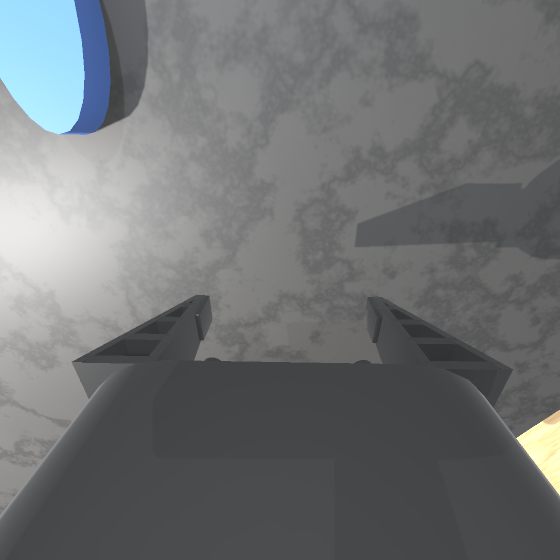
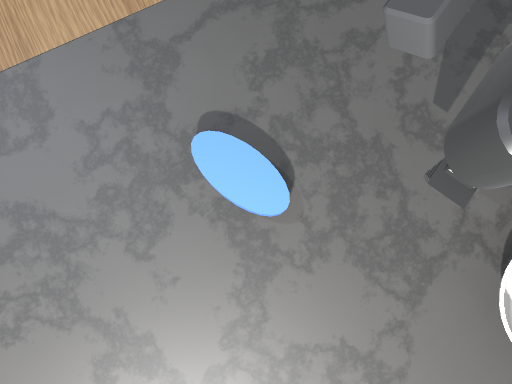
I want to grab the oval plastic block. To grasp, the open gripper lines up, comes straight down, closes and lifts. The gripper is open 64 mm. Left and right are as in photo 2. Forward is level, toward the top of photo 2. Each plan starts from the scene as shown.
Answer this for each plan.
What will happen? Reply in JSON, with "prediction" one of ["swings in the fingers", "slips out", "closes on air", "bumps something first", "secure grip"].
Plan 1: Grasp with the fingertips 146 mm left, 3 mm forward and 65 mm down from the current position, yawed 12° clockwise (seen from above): {"prediction": "bumps something first"}
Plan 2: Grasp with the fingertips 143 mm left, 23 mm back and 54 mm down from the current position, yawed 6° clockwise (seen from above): {"prediction": "secure grip"}
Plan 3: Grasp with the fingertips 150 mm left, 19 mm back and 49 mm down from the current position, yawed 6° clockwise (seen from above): {"prediction": "secure grip"}
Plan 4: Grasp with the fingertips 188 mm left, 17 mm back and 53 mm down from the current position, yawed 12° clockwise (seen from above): {"prediction": "bumps something first"}
